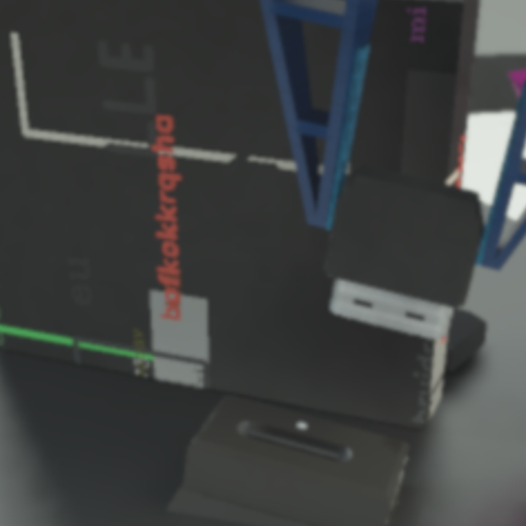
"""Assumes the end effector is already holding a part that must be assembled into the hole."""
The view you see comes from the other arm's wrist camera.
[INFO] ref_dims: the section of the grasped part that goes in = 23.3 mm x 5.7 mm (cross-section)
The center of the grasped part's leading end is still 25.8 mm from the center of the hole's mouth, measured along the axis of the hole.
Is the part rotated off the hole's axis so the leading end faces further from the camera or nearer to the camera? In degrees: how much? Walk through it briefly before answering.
If it were straight, the part would be seen about 66° from end-on
It's seen about 66° from end-on
Its rear end leans 66 - 66 = 0°
So: 0°

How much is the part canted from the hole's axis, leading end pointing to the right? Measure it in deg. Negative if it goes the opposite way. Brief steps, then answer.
Leading end at (387, 321)
20 mm back along its center line: (408, 224)
If it were straight, that would be at (409, 224)
The difference has a component of 0.3 px to the left
At about 5.42 px/mm, that's 0.3 / 5.42 = 0.1 mm
Its rear end leans asin(0.1 / 20) = 0° that way
So: 0

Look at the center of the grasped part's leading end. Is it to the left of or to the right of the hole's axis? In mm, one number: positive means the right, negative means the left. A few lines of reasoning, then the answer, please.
Leading end at (387, 321), hole at (294, 440)
Gap along the axis ≈ 25.8 mm
Pushed straight in, it lands at (363, 432)
Its miss has a component of 65.9 px to the right
Scale that way ≈ 4.9 px/mm
Offset = 65.9 / 4.9 = 13.4 mm
So: +13.4

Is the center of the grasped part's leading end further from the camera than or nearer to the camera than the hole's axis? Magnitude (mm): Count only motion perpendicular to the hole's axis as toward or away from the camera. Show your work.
Leading end at (387, 321), hole at (294, 440)
Gap along the axis ≈ 25.8 mm
Pushed straight in, it lands at (363, 432)
Its miss has a component of 21.3 px further from the camera
Scale that way ≈ 2.55 px/mm
Offset = 21.3 / 2.55 = 8.4 mm
So: further, 8.4 mm

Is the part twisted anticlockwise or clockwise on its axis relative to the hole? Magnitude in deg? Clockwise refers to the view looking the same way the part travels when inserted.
0°

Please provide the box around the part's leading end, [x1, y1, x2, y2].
[327, 301, 447, 342]

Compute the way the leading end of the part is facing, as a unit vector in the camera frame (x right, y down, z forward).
[-0.17, 0.85, 0.50]
